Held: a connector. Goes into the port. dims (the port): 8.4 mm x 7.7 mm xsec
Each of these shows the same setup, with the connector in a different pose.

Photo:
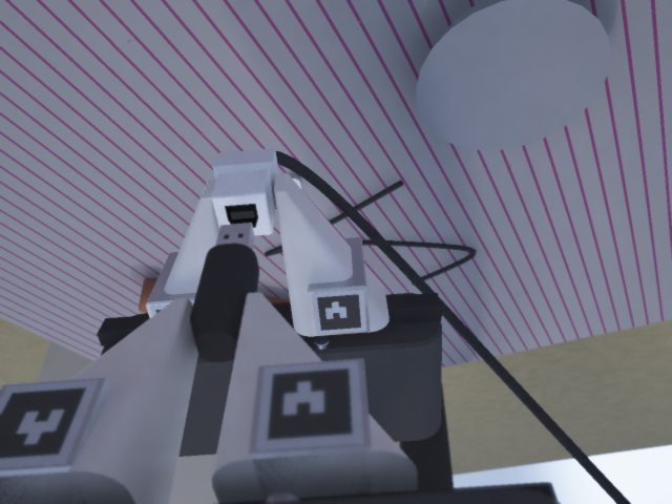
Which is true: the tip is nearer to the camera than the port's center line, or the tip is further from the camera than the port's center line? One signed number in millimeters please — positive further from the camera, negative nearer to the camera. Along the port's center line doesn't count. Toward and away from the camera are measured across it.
0
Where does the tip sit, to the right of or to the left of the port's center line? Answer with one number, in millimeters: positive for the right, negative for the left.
0
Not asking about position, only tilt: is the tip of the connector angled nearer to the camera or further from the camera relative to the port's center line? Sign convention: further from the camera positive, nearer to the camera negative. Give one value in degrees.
0
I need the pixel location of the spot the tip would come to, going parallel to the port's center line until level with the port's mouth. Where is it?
(242, 216)
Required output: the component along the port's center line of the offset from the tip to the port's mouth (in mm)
9 mm

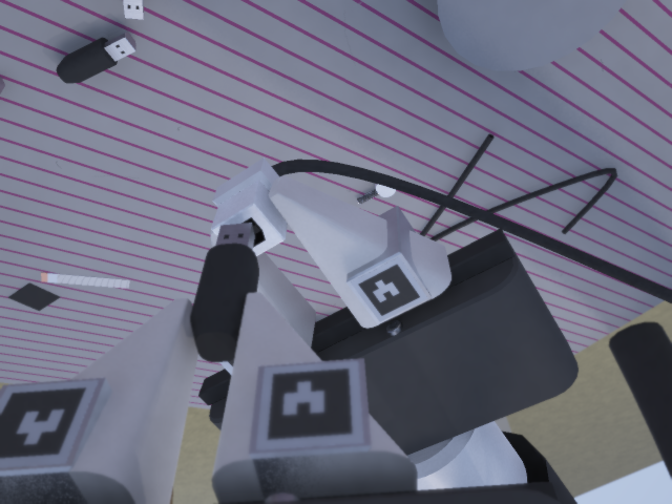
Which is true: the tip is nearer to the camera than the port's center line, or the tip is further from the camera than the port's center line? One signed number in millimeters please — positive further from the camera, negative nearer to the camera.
-1
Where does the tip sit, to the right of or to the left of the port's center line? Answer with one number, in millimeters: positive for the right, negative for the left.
-2
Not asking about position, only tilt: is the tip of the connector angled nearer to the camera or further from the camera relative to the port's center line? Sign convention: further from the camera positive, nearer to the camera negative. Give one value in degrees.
-2
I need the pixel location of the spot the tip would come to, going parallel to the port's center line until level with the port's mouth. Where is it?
(240, 230)
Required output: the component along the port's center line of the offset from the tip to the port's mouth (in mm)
2 mm

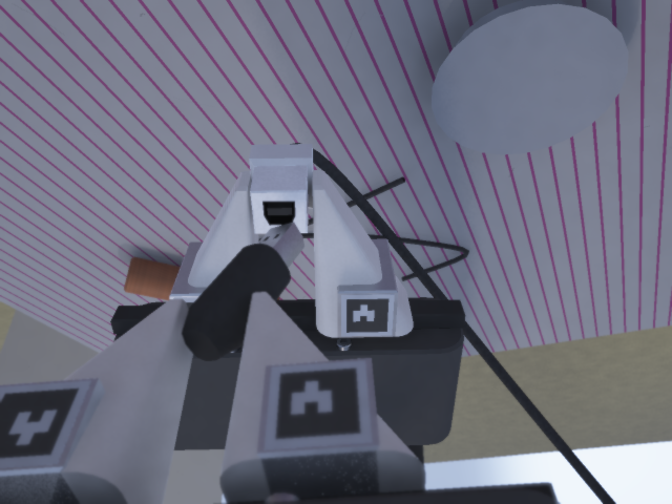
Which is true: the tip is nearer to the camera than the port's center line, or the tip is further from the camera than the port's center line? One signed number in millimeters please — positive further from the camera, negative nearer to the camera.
1
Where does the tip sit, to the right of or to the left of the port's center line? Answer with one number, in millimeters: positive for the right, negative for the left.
3
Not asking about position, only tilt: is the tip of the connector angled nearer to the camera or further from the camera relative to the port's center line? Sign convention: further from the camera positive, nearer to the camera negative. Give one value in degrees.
-5
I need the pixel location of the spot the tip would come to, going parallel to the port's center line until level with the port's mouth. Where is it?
(291, 218)
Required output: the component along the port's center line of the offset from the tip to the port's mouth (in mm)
8 mm

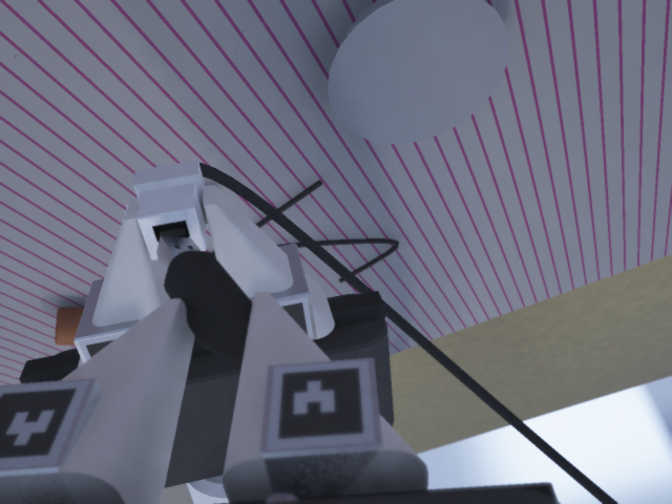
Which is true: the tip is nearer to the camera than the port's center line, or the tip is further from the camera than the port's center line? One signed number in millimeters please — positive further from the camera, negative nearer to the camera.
2
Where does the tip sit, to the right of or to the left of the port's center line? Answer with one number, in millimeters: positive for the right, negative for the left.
0
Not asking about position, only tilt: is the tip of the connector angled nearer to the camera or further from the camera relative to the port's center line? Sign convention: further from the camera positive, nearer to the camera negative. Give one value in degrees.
6
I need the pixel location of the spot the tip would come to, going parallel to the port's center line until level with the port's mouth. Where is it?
(172, 242)
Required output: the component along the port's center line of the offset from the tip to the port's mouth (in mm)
3 mm

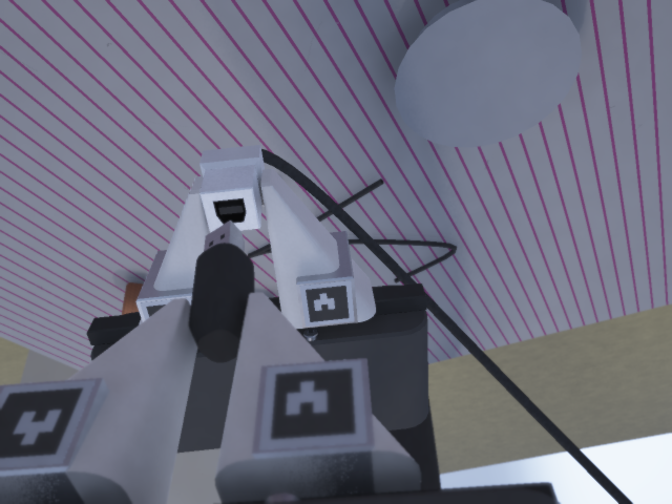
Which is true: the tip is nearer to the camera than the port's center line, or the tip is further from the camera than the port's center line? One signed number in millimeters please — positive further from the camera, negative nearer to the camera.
0
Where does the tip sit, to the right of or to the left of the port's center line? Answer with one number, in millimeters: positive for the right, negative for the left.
0
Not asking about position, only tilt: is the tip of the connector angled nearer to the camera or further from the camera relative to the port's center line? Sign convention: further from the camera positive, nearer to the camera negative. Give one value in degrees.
1
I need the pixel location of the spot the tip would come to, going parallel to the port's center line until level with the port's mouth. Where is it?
(230, 211)
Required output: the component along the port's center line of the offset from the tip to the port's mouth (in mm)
12 mm

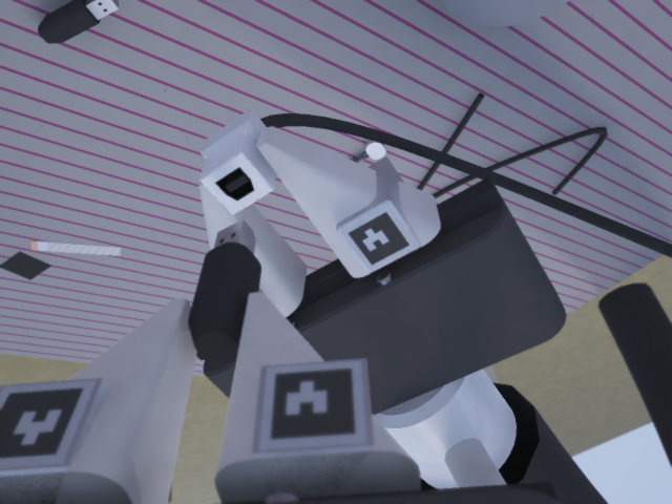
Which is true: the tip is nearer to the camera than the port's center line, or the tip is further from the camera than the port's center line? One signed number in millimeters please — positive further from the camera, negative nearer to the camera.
8
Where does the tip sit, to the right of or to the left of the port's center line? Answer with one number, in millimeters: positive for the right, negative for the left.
3
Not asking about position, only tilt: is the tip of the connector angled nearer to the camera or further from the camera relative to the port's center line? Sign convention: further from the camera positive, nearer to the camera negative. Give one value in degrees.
0
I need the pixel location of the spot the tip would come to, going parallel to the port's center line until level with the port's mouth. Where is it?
(243, 214)
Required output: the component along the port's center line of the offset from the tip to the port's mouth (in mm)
10 mm

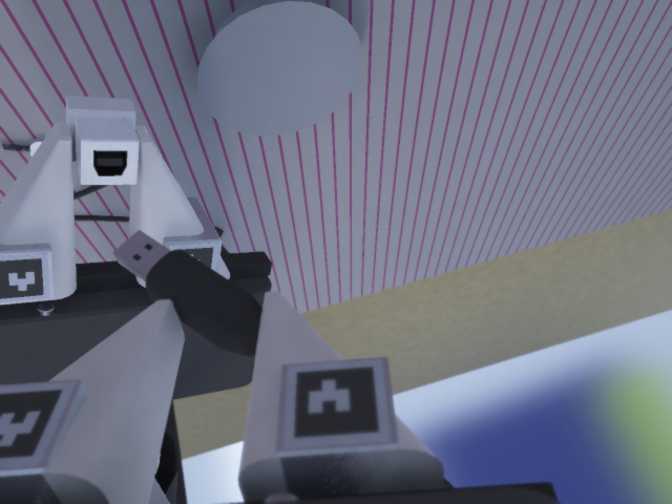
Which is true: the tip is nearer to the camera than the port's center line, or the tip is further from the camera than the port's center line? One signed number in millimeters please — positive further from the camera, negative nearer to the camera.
5
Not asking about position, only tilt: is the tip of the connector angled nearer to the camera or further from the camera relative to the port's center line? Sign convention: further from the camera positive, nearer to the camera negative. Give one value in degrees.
-7
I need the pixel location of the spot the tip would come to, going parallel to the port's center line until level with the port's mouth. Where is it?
(111, 181)
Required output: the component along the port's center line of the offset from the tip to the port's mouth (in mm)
30 mm

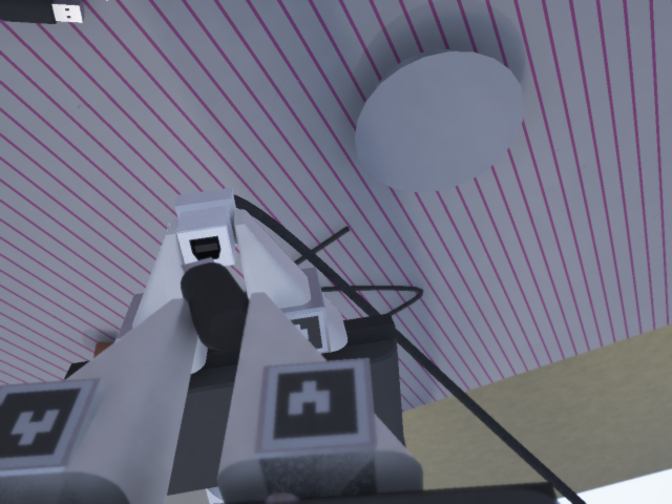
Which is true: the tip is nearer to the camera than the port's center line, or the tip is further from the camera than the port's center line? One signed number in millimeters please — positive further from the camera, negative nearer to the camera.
-2
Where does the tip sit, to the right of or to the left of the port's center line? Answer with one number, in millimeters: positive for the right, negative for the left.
-1
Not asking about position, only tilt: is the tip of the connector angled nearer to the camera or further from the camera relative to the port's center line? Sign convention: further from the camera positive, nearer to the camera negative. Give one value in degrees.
17
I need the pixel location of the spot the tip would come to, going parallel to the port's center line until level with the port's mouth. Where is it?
(203, 241)
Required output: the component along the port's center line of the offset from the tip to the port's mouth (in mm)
17 mm
